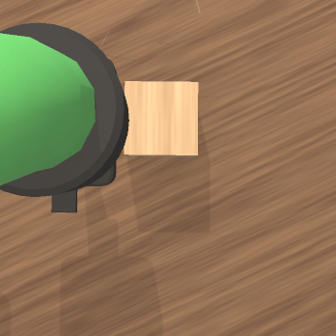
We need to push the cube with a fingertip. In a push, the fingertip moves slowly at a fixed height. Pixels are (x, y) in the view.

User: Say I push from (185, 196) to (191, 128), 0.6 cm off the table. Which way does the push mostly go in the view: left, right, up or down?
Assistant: up

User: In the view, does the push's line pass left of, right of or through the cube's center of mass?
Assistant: Right of it

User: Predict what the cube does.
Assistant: It slides, and turns counterclockwise by about 45° (seen from above).
